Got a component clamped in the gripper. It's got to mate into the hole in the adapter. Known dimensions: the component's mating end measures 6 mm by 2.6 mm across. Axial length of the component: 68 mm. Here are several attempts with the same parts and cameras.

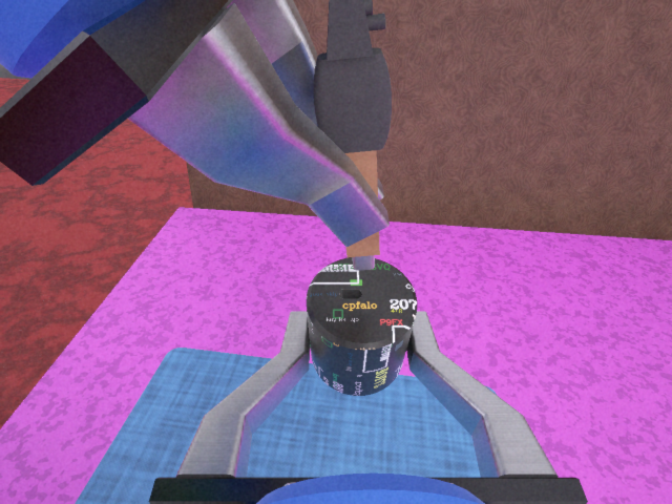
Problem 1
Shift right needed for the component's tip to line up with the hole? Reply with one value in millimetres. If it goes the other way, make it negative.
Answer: -3.3
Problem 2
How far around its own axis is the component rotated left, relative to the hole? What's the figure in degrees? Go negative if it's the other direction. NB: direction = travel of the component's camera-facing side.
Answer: -1
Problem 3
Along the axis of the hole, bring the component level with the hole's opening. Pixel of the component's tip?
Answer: [361, 294]
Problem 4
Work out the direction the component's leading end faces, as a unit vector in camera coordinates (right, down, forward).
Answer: [0.09, 0.75, 0.65]

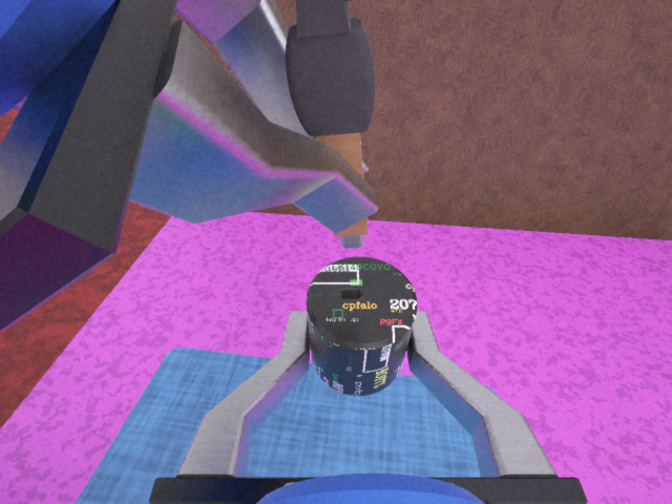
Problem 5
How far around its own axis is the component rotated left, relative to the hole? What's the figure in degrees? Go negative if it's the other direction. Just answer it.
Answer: 1
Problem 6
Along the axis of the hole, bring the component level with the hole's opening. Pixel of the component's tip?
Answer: [350, 288]
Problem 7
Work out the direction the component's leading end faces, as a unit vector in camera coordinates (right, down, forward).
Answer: [0.12, 0.63, 0.76]

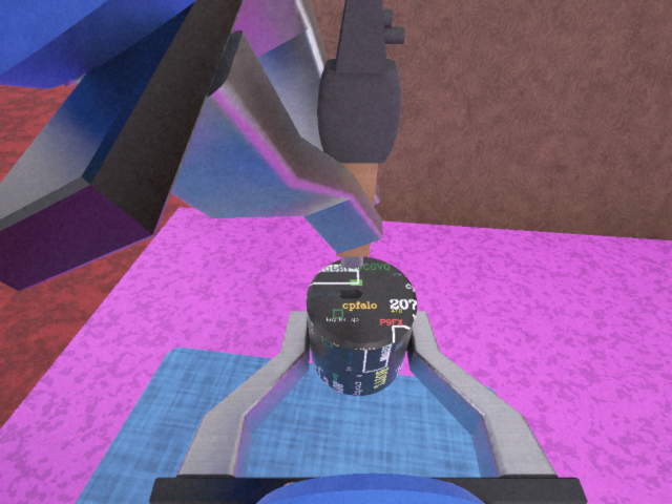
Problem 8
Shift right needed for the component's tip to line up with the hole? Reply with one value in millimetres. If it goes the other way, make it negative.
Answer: 0.1
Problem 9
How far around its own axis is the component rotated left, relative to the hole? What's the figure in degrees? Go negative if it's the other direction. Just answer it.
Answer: 0
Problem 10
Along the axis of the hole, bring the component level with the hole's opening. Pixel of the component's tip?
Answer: [350, 294]
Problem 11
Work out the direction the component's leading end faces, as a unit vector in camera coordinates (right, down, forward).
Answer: [0.00, 0.65, 0.76]

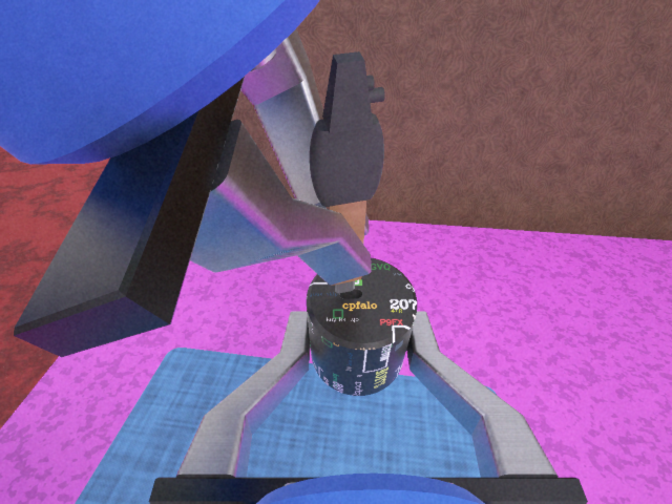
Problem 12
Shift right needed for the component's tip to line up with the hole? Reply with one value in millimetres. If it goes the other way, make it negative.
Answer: 1.9
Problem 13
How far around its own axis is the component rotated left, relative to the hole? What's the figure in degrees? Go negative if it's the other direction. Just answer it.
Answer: -14
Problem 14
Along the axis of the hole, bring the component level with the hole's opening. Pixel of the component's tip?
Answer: [344, 294]
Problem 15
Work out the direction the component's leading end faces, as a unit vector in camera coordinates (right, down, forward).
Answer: [0.00, 0.65, 0.76]
